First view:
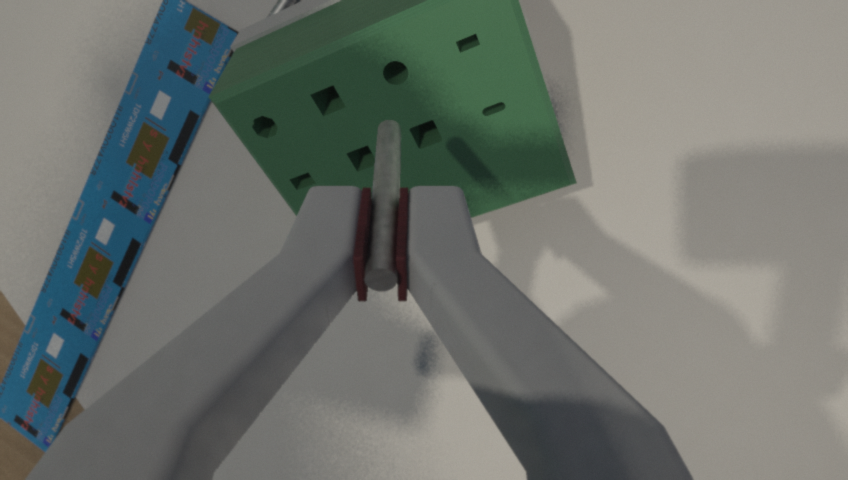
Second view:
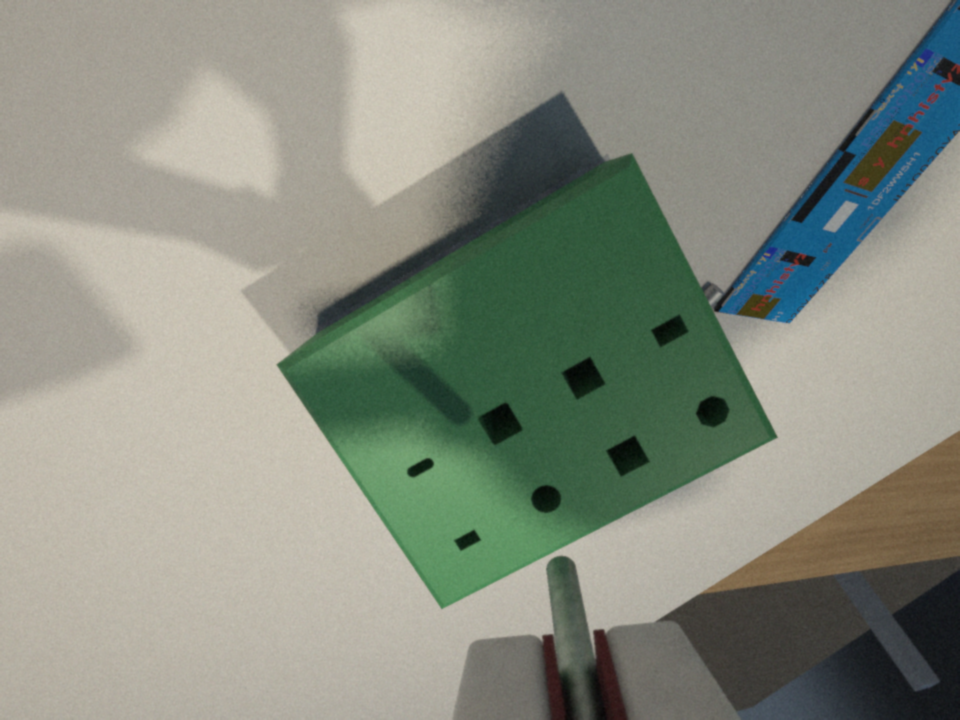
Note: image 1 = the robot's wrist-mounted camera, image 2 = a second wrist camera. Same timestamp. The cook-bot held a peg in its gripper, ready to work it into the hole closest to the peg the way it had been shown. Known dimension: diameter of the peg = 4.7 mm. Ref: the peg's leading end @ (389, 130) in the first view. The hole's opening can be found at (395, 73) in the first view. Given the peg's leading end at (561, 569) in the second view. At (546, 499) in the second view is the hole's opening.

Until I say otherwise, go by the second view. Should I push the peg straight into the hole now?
Yes. It's lined up and straight, so guide it straight in.
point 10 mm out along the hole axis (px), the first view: (394, 93)
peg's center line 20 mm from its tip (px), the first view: (386, 190)
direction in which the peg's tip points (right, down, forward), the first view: [-0.01, -0.66, 0.75]
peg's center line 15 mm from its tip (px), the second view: (571, 630)
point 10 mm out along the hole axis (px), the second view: (550, 523)
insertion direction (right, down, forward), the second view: [0.02, -0.24, 0.97]
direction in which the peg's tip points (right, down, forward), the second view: [0.03, -0.24, 0.97]
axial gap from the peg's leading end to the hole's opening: 25.2 mm
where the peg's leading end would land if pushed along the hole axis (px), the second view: (548, 498)
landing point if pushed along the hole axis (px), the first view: (393, 73)
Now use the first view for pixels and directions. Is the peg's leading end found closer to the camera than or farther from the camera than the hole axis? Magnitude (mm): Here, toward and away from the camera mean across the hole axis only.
0.2 mm farther
